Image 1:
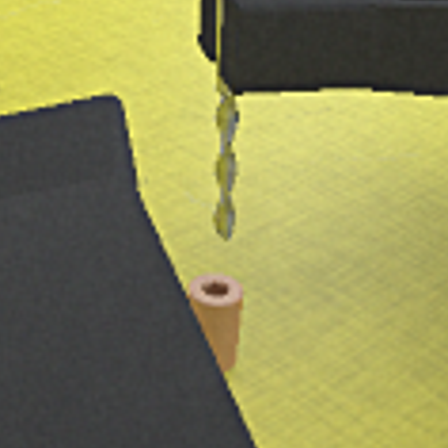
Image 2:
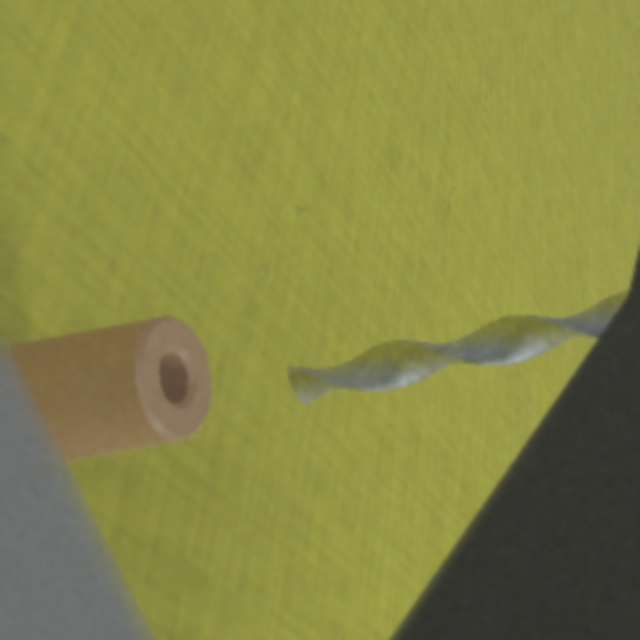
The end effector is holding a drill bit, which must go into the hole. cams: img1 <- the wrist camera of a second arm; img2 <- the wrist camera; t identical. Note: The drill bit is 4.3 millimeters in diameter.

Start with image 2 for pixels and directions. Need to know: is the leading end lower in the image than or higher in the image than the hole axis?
Lower

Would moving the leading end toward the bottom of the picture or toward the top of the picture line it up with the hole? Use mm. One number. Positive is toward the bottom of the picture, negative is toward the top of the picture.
-2.7

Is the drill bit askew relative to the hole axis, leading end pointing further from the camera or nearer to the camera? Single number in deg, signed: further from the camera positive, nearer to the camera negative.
-3

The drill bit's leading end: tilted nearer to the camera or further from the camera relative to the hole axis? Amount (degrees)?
Nearer, 3 deg

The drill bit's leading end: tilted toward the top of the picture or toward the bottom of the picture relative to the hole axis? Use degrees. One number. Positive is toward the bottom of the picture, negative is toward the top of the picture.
1

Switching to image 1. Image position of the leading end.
[223, 235]

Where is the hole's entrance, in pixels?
[215, 288]

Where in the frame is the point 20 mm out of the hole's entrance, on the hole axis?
[223, 200]

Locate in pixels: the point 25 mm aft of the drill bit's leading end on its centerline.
[226, 118]

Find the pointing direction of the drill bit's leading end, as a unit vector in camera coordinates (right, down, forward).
[0.04, 0.83, 0.55]

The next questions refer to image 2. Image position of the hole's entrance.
[178, 376]

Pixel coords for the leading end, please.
[297, 385]

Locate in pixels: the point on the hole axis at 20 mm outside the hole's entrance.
[394, 336]

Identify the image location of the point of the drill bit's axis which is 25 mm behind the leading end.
[573, 326]

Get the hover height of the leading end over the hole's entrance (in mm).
10.7 mm

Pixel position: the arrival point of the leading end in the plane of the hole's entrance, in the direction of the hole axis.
[181, 407]

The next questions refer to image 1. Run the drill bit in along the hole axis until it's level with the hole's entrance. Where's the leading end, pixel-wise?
[219, 281]

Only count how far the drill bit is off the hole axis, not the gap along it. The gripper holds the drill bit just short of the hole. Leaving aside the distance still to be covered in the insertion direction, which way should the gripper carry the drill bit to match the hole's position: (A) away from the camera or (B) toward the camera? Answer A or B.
B

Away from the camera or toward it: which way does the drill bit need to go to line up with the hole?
toward
